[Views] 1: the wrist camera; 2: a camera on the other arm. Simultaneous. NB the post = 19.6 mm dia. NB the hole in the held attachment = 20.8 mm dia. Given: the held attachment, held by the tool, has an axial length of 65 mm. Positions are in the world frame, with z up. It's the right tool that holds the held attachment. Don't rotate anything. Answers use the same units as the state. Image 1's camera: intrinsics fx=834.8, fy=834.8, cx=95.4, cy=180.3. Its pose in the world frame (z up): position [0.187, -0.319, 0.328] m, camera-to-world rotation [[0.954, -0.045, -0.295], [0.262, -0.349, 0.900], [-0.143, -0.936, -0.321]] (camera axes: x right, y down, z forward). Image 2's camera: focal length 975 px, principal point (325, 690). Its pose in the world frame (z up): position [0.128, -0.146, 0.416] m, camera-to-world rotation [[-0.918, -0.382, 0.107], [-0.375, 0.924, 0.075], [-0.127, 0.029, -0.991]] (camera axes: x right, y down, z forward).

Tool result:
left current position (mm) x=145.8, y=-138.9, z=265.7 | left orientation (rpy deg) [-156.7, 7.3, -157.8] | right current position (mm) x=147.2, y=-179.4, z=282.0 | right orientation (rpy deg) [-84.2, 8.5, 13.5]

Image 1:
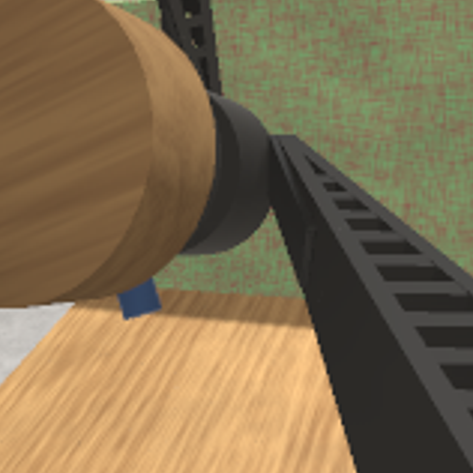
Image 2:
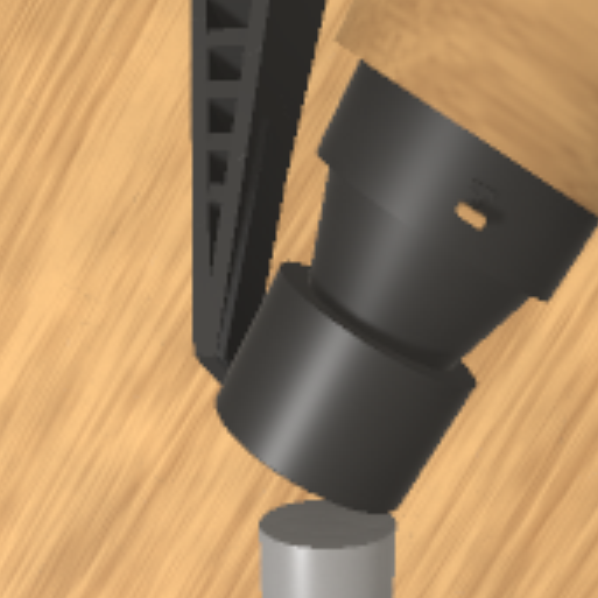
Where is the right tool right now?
x=147.2, y=-179.4, z=282.0
